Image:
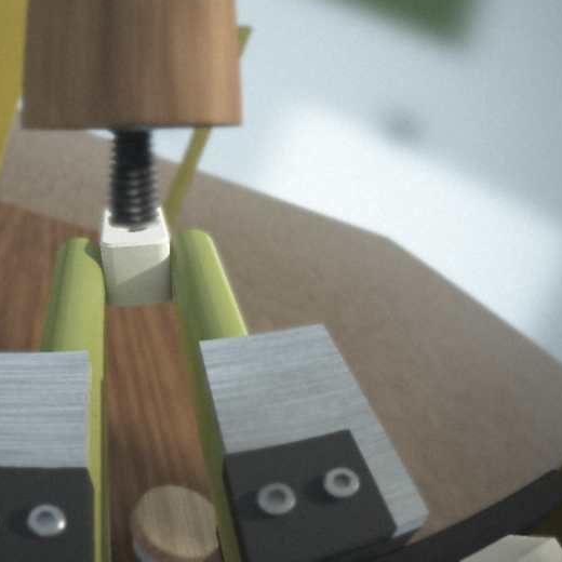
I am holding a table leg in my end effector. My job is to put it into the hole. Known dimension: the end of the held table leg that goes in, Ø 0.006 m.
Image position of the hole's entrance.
(134,226)
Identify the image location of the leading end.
(133,224)
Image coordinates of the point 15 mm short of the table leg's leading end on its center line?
(131,90)
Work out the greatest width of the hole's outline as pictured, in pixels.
28
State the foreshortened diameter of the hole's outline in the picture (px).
10
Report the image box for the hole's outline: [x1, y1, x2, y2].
[120, 221, 148, 231]
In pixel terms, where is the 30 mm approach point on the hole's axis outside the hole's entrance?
(125,101)
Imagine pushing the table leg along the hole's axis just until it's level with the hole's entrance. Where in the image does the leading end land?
(146,368)
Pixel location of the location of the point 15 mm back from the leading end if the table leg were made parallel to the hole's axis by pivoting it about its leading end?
(124,89)
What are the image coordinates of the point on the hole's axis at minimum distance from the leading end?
(128,143)
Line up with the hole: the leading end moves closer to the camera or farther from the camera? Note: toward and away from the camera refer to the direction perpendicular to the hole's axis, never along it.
Farther
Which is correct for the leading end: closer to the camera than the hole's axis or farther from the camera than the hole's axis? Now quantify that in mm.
55.0 mm closer
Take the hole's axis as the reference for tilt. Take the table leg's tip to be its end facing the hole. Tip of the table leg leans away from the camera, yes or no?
No
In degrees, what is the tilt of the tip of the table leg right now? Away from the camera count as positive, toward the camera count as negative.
-9°
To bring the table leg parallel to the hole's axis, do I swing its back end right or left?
Left
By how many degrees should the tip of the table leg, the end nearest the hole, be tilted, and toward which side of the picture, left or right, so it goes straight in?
3° to the right
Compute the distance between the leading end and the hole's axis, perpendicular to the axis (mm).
55.0
